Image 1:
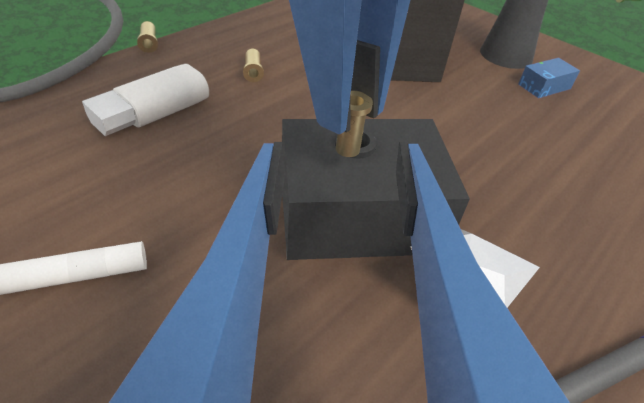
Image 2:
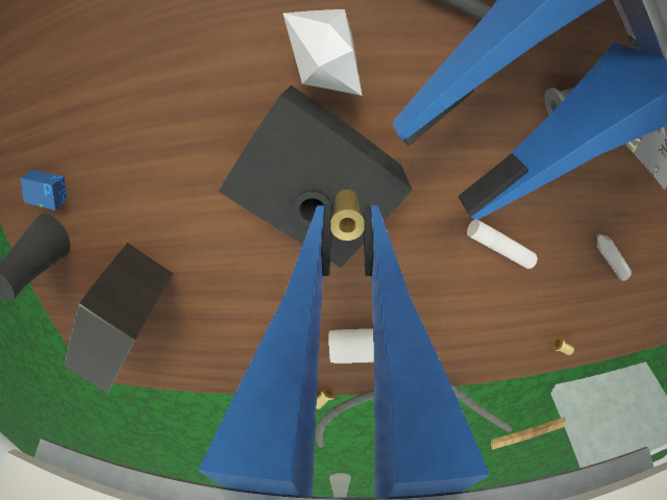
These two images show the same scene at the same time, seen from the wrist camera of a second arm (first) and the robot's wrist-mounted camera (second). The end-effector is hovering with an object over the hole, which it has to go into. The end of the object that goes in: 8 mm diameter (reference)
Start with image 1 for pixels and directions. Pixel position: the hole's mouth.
(356, 139)
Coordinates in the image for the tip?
(347, 149)
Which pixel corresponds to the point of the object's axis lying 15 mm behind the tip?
(353, 110)
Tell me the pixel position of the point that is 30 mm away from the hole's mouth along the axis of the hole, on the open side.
(368, 62)
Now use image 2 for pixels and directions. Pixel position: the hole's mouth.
(312, 210)
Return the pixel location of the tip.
(346, 199)
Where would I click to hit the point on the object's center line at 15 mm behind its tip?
(347, 219)
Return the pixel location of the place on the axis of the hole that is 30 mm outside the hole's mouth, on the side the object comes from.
(306, 254)
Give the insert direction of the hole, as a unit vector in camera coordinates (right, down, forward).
[0.02, -0.54, 0.84]
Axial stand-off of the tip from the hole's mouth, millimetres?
6 mm
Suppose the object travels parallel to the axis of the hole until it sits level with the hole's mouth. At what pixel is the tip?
(346, 192)
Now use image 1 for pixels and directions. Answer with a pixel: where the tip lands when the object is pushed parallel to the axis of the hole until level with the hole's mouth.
(345, 163)
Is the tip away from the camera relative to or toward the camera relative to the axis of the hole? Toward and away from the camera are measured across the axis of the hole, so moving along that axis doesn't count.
toward
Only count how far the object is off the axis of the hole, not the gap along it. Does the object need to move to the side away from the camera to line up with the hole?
Yes
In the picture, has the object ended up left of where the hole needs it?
Yes
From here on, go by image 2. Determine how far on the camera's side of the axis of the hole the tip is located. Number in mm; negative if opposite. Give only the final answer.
8
